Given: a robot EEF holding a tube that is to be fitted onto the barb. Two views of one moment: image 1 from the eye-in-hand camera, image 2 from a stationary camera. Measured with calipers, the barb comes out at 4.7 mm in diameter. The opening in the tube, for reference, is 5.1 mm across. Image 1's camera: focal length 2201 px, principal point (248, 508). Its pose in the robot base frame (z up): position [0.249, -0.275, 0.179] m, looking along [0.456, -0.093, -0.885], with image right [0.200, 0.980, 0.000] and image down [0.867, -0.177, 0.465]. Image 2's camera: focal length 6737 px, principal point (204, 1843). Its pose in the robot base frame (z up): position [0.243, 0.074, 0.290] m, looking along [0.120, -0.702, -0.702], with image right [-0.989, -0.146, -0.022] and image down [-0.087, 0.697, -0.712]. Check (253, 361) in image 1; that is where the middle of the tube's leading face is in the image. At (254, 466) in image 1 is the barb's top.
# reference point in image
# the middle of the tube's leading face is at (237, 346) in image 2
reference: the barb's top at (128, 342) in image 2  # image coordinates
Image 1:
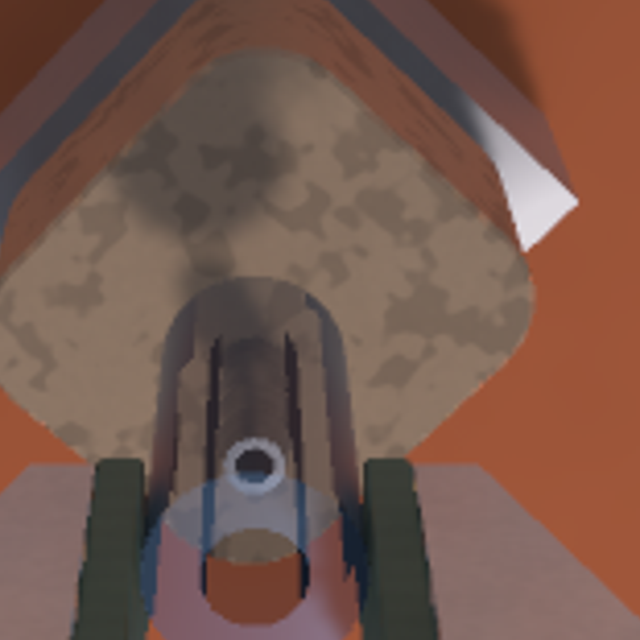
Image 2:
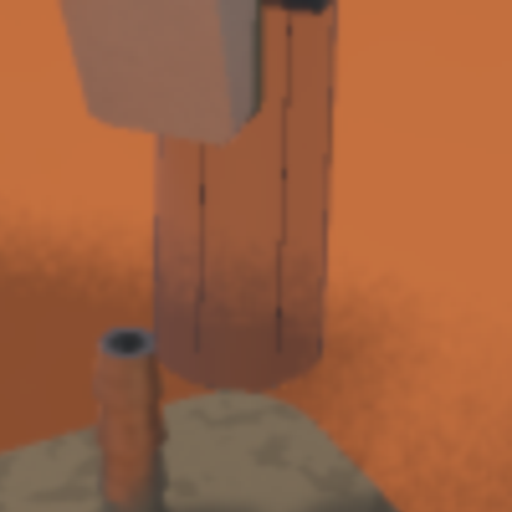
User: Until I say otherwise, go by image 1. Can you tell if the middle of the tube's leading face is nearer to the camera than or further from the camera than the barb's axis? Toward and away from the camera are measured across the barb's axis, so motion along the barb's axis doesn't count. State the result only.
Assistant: Nearer
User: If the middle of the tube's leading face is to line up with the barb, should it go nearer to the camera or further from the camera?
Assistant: Further
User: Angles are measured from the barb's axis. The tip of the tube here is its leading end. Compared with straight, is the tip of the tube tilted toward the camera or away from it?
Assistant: The tip is tilted 2.8° away from the camera.
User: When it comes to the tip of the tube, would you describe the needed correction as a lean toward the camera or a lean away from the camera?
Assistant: Toward
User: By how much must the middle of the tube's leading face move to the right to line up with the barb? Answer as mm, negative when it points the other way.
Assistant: 0
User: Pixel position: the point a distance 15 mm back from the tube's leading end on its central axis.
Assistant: (254, 466)
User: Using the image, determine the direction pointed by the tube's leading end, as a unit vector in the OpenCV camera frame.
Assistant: [0.00, -0.42, 0.91]
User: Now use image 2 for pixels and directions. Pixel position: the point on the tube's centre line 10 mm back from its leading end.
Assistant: (242, 206)
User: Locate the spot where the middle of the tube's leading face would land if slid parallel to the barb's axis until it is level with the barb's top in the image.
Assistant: (238, 361)
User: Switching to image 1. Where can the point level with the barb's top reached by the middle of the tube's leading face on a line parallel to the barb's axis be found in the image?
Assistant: (253, 354)
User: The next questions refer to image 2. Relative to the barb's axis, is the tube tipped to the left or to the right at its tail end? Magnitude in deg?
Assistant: 2.6 deg right
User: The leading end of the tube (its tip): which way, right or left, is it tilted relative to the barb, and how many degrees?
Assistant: Left, 2.6°
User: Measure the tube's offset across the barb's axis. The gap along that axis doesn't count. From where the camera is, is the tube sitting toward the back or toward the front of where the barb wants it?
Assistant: front
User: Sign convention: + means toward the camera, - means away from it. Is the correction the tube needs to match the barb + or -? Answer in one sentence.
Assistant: The correction is -.
